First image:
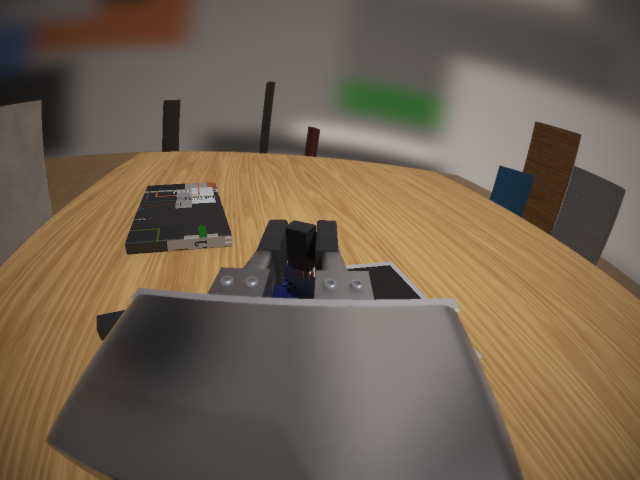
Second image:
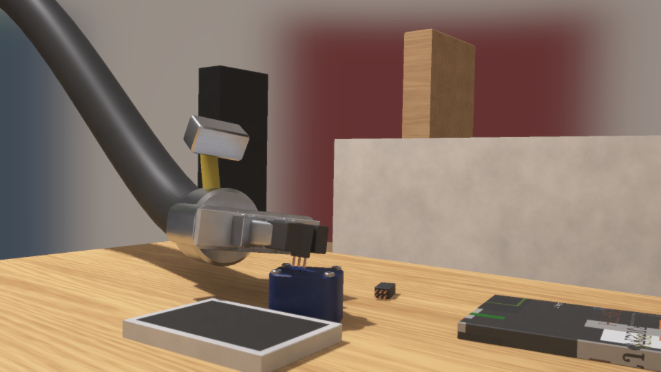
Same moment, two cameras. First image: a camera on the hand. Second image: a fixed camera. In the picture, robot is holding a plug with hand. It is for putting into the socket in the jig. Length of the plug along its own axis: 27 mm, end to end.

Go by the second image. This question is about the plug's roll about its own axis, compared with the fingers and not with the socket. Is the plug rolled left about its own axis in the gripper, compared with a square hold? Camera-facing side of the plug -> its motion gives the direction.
Yes

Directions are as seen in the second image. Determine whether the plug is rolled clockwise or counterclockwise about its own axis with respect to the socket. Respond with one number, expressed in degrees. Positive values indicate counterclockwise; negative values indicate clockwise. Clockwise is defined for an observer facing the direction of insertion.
17

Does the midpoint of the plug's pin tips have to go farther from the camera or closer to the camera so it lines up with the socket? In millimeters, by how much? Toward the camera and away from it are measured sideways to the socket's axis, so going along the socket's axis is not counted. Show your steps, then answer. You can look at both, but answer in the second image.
The second image: lower end at (298, 267), socket at (305, 271)
The first image: lower end at (304, 276), socket at (287, 284)
Let g be the gap along the axis, d the offset away from the second image's camera, and s the offset to the right in the second image
s ≈ -4.6 mm
In the second image it looks 2.4 mm out along the axis: 0.98 g + 0.18 d = 2.4
In the first image it looks 4.7 mm out along the axis: 0.81 g - 0.47 d + 0.34 s = 4.7
Solving: g = 3.7 mm, d = -6.9 mm
Answer: Farther, 6.9 mm

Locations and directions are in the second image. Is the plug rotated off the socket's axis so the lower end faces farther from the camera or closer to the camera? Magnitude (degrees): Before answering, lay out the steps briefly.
If it were straight, the plug would be seen about 80° from end-on
It's seen about 89° from end-on
Its top leans 89 - 80 = 9° farther from the camera, so its lower end points closer to the camera
Answer: Closer, 9°

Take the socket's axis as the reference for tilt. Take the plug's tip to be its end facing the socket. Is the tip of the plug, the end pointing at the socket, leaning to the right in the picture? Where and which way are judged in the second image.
No

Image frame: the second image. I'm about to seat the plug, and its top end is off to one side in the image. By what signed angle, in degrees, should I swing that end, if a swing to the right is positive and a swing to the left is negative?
-7°
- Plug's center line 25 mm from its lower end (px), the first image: (299, 230)
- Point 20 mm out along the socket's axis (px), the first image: (291, 247)
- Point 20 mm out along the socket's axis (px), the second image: (306, 239)
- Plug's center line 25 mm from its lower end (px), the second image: (304, 227)
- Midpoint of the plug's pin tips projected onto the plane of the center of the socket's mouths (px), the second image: (298, 273)
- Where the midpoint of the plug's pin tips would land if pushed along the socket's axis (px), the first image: (303, 282)
